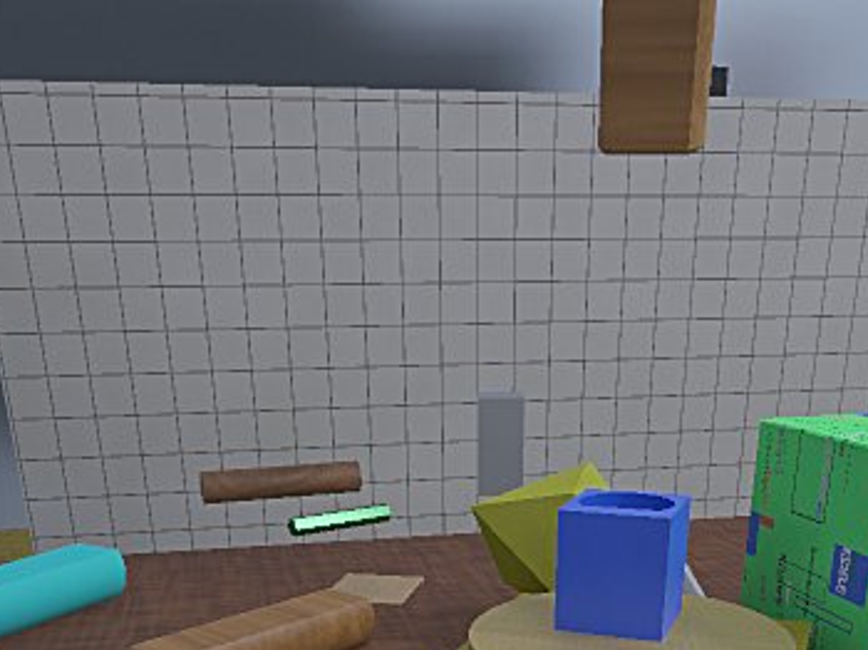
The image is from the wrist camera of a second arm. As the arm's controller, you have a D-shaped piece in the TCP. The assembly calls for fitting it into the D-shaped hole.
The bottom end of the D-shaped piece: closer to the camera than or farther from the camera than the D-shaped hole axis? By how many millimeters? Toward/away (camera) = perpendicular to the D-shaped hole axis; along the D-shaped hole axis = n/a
Unclear from this view: probably between 2.0 mm closer and 12.0 mm farther. A closer look or another angle would help.
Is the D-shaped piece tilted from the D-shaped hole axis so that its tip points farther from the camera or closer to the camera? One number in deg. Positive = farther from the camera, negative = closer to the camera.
13.0
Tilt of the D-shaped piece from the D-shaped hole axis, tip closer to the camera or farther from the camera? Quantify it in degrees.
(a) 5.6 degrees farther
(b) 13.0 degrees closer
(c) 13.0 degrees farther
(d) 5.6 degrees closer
c
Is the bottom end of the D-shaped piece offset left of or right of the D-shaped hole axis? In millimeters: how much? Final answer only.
0.6 mm right
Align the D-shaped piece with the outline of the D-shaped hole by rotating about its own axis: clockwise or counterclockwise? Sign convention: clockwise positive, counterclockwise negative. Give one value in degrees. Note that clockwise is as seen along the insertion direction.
0.3
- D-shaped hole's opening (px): [626, 502]
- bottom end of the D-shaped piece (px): [650, 150]
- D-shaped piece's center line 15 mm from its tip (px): [655, 73]
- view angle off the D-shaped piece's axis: 81.7 degrees
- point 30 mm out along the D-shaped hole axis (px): [633, 381]
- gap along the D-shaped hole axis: 80.1 mm
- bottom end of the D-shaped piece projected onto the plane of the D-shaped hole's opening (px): [629, 500]
